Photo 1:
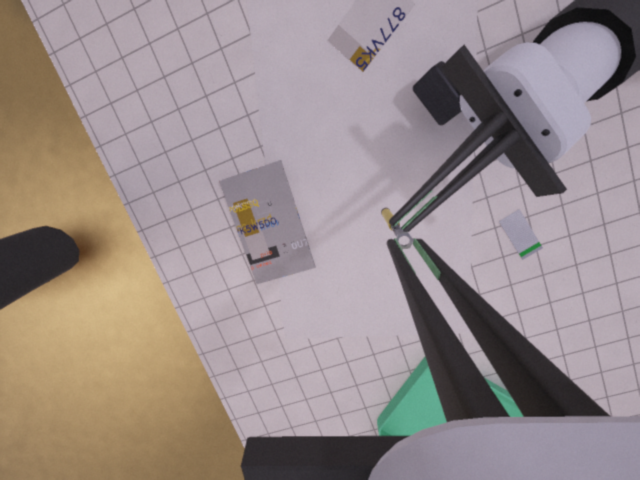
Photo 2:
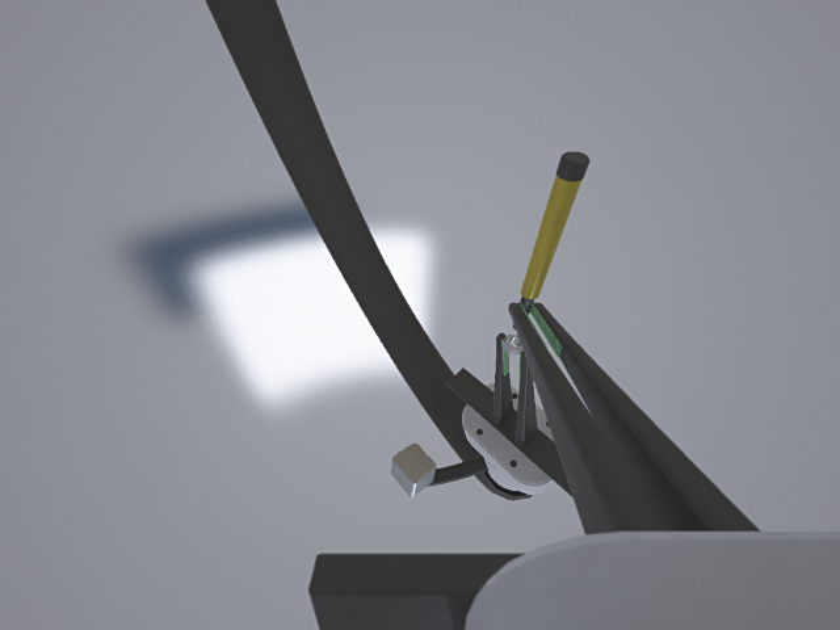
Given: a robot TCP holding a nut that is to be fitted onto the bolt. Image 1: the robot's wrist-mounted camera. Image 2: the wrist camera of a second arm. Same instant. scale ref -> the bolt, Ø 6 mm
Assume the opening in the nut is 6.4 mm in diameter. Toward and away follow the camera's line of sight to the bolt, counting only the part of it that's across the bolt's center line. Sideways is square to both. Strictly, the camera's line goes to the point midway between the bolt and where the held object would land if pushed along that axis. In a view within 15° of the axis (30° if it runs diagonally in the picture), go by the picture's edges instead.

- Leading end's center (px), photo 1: [404, 239]
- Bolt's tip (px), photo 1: [399, 233]
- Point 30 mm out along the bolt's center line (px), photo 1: [408, 246]
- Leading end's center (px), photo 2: [515, 341]
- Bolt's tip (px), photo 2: [518, 326]
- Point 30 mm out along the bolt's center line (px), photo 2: [506, 360]
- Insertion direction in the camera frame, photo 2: [0.00, -0.65, -0.76]
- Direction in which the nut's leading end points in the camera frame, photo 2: [0.17, -0.60, -0.78]
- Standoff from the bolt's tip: 12.6 mm
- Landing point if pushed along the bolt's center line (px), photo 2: [520, 326]
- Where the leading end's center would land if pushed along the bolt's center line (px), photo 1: [400, 234]
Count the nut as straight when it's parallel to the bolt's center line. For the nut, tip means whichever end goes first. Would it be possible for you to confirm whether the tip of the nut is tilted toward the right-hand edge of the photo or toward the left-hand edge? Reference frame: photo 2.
It is tilted toward the right-hand edge.
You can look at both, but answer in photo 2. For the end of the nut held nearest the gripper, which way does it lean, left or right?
left
